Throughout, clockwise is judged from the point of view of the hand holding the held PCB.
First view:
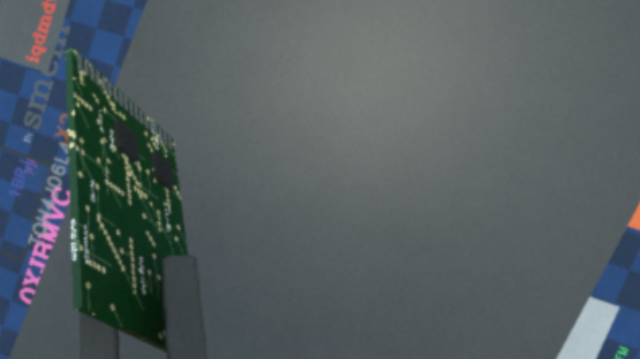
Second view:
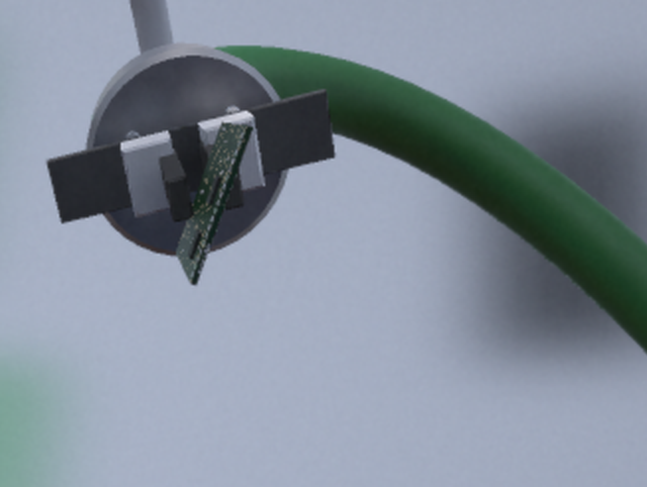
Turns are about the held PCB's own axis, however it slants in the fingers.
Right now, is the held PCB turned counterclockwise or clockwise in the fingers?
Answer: counterclockwise
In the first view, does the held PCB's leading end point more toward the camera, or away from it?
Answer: away
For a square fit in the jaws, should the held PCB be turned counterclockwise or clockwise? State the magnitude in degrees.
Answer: 31° clockwise
